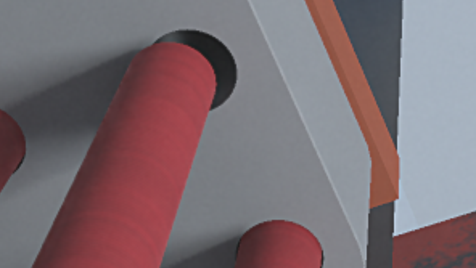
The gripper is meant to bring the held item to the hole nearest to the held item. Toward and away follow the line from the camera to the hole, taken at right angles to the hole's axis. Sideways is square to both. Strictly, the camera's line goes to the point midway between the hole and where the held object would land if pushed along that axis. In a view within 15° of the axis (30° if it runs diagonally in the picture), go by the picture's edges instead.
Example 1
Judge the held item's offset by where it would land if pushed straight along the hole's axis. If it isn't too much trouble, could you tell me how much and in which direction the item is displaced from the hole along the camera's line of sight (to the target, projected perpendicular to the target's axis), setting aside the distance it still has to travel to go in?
2.0 mm away from the camera

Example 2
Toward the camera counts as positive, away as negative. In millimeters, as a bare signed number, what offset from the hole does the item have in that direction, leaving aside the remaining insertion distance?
-2.0

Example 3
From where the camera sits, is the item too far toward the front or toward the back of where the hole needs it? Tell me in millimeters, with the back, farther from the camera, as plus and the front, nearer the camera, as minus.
+2.0 mm

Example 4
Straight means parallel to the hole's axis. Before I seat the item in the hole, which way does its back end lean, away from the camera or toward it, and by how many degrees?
Away from the camera, by 2 degrees.

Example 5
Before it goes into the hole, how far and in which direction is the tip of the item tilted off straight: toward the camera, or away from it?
2° toward the camera

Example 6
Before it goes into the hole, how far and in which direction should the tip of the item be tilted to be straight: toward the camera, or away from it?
2° away from the camera

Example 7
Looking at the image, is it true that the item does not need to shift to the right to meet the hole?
No

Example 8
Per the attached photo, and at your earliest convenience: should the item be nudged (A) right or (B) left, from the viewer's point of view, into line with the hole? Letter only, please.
A
